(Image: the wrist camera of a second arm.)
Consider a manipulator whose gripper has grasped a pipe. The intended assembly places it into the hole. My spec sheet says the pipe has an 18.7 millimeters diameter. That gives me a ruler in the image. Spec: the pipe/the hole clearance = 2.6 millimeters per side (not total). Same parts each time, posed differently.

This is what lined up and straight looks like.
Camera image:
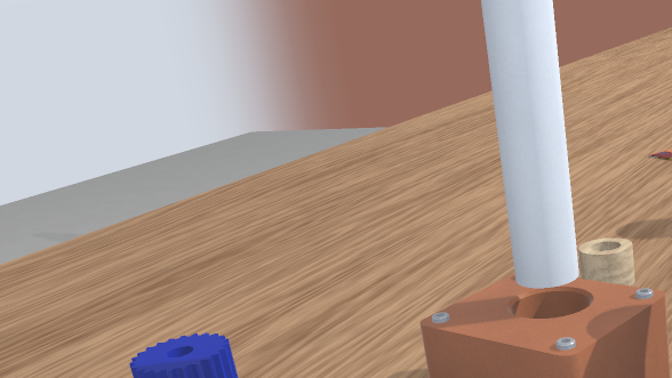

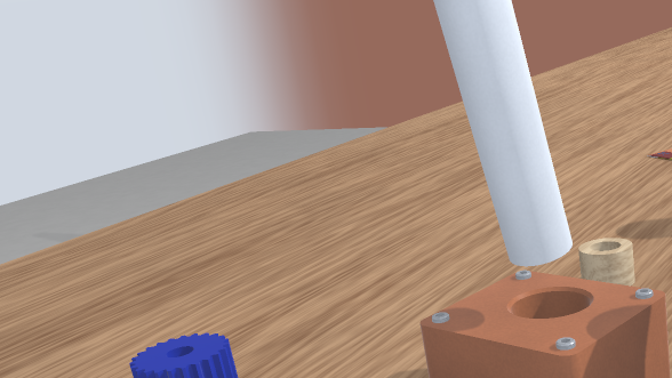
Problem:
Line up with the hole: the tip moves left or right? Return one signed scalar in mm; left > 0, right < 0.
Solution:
-1.1

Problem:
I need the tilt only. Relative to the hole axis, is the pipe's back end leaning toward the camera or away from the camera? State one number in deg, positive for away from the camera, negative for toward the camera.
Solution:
-7
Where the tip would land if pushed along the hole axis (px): [547, 307]

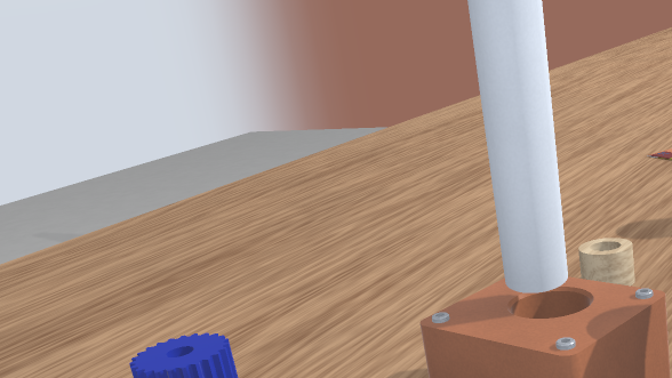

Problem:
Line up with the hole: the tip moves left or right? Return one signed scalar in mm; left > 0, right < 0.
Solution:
-3.2

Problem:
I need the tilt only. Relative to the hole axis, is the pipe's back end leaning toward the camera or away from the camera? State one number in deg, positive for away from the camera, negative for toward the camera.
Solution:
-8
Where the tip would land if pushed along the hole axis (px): [539, 300]

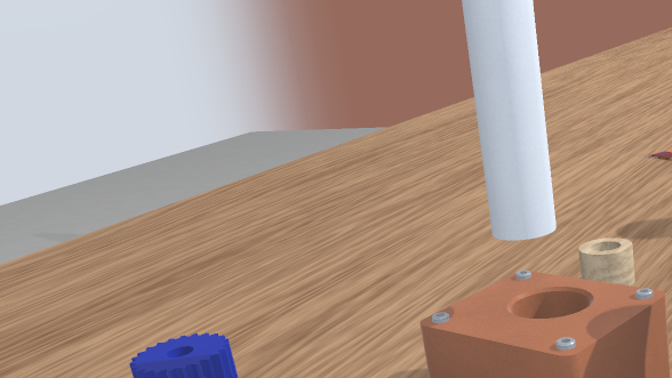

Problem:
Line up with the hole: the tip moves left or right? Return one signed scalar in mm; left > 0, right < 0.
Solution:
-5.2

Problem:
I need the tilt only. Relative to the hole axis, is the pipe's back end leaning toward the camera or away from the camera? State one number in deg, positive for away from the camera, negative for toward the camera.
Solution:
0
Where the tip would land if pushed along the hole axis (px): [532, 301]

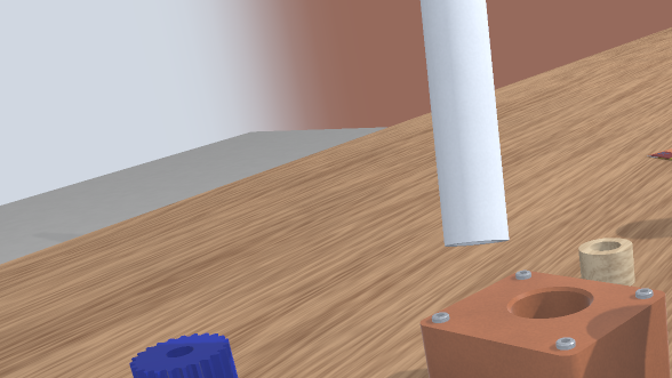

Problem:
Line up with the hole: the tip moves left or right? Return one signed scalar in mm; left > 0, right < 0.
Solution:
-19.1

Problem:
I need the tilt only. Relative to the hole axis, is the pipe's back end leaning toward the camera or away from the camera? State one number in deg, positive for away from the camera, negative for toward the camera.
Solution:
+20
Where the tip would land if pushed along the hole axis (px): [486, 309]

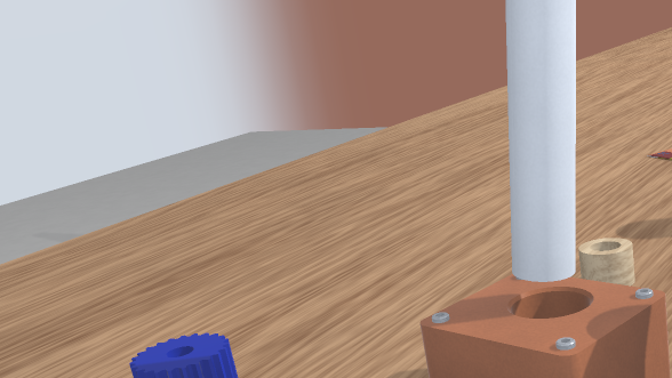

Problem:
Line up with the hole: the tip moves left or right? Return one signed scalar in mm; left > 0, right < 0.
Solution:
-0.9

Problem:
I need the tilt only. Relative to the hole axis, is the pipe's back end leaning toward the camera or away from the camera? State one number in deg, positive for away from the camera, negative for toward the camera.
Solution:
-1
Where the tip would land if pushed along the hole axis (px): [546, 299]

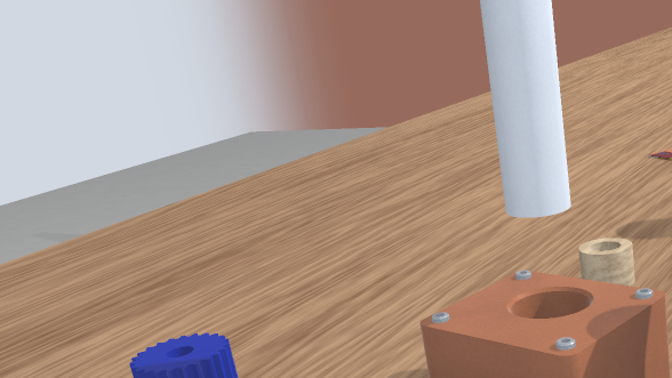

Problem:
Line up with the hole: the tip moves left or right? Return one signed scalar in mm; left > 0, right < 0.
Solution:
-0.4

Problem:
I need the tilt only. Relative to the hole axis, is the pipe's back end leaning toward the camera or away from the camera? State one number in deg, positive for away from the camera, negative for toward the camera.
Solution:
0
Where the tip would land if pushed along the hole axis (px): [548, 302]

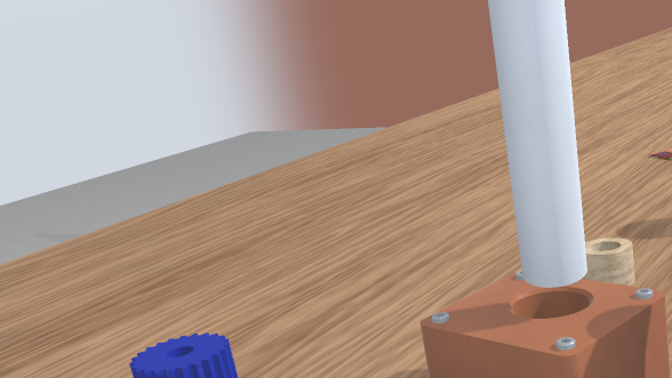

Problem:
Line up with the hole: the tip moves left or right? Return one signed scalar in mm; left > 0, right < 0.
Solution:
+2.3

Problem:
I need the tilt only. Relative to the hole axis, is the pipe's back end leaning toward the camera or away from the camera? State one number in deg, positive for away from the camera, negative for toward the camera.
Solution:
-8
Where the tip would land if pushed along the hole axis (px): [558, 306]
